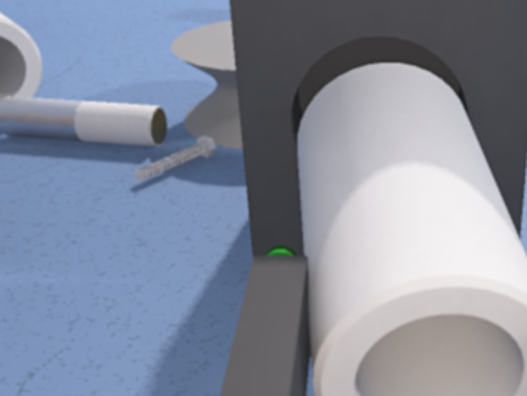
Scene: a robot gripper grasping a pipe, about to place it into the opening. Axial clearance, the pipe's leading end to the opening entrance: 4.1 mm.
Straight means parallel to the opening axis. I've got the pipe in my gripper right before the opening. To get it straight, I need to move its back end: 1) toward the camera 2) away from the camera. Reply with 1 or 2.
1
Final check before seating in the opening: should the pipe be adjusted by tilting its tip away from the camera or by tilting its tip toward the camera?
It should be adjusted by tilting its tip 7° away from the camera.
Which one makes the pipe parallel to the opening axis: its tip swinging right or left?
right
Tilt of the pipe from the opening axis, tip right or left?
left
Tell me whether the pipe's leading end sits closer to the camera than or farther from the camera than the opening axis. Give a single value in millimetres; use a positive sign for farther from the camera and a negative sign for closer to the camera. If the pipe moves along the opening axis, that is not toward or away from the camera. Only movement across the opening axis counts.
1.9
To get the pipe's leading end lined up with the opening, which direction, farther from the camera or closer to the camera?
closer
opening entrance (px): (379, 123)
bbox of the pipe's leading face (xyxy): [297, 63, 468, 214]
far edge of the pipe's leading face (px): (385, 214)
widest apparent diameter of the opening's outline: 177 px
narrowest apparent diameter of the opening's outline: 166 px
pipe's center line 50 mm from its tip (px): (432, 349)
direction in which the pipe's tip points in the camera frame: [-0.10, -0.57, 0.81]
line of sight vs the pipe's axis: 30 degrees
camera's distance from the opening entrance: 14.4 cm
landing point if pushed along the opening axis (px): (383, 134)
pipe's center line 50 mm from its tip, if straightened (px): (390, 312)
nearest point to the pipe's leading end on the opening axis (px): (379, 133)
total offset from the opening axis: 2.0 mm
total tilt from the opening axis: 9 degrees
